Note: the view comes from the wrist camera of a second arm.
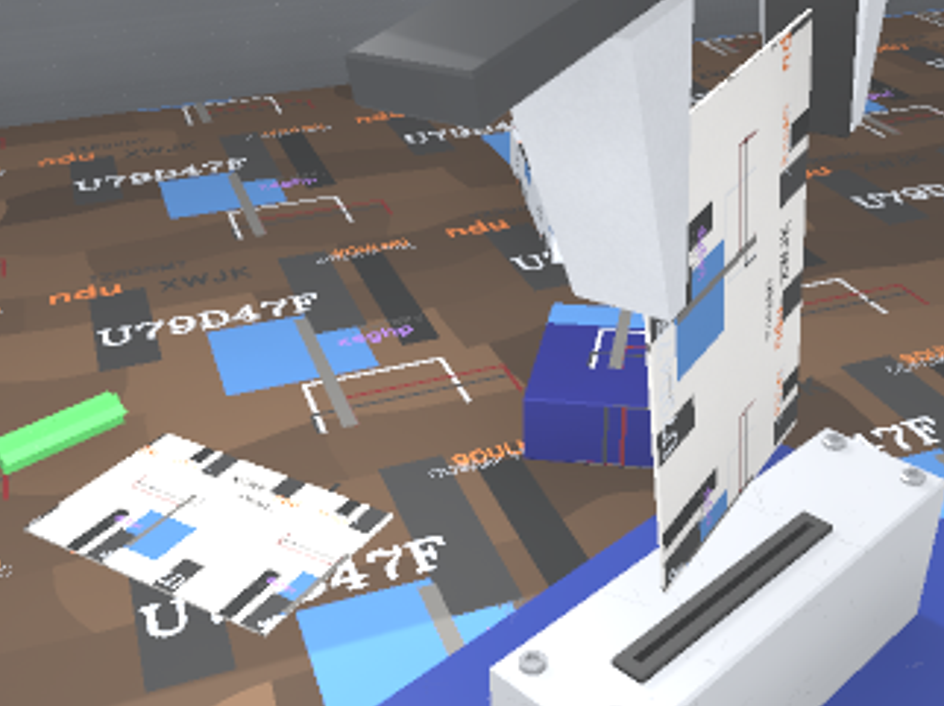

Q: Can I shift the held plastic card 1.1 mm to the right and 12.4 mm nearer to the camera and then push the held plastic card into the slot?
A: Not yet. Tilt the held plastic card's top 4.6° to the right and 7.5° further from the camera, pivoting on its tip. Twist it 9.4° clockwise, as seen from its top. Then make that move, and push it straight in.
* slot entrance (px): (730, 586)
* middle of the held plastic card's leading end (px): (733, 501)
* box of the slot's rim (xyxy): [634, 522, 813, 661]
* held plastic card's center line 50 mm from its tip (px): (732, 284)
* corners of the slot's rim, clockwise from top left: (634, 656), (805, 522), (813, 525), (642, 661)
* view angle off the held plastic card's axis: 46.3°
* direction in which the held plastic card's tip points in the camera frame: [0.13, 0.75, 0.64]
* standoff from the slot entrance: 11.0 mm
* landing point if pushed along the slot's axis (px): (728, 545)
